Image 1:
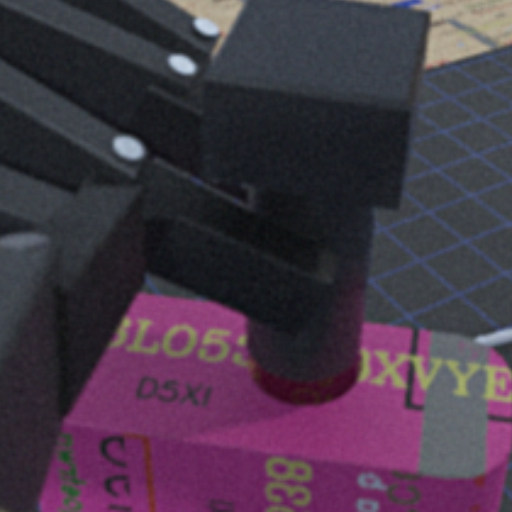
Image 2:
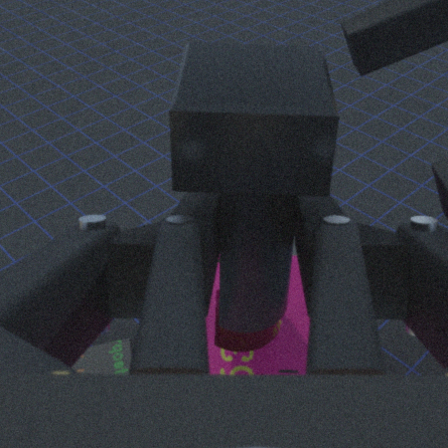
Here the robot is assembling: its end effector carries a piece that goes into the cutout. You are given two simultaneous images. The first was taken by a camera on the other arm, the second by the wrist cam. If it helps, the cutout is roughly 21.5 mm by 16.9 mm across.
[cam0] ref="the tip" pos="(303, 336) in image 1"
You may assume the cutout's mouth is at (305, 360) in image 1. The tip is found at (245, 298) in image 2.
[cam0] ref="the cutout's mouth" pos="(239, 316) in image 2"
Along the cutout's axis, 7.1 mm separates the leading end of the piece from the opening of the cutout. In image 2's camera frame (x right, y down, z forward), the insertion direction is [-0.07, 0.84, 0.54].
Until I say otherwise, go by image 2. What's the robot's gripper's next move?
Move the piece 1 mm to the left. Then push it straight in.
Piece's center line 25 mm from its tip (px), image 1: (311, 229)
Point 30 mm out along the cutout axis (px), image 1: (309, 237)
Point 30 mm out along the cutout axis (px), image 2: (246, 227)
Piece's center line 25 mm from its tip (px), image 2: (248, 220)
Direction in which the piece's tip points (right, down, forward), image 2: [-0.04, 0.85, 0.52]
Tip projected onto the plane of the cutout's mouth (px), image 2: (243, 318)
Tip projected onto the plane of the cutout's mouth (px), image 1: (302, 364)
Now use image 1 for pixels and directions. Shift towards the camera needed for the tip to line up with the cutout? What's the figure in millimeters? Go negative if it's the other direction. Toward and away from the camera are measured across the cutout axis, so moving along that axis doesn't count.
-1
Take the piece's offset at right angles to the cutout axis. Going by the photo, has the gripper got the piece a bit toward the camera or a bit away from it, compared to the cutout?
A bit toward the camera, 1 mm.
